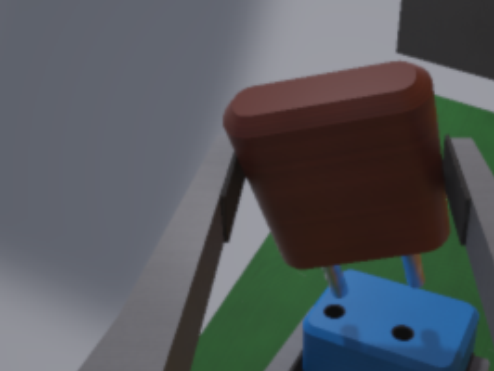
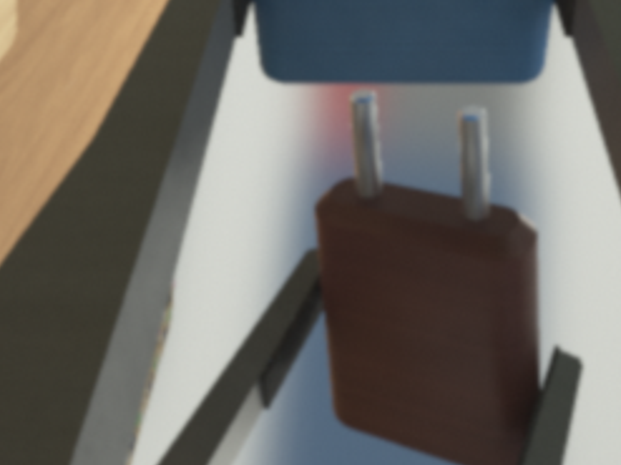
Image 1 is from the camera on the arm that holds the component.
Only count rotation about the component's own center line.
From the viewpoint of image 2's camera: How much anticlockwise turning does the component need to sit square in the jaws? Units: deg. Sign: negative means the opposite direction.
1.9
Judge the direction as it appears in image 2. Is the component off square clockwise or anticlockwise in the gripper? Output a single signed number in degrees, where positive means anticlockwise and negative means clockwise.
-1.9
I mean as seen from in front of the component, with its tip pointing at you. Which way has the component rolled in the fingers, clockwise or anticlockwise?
clockwise
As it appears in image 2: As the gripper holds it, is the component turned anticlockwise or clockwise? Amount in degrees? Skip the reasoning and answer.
clockwise, 1.9 degrees
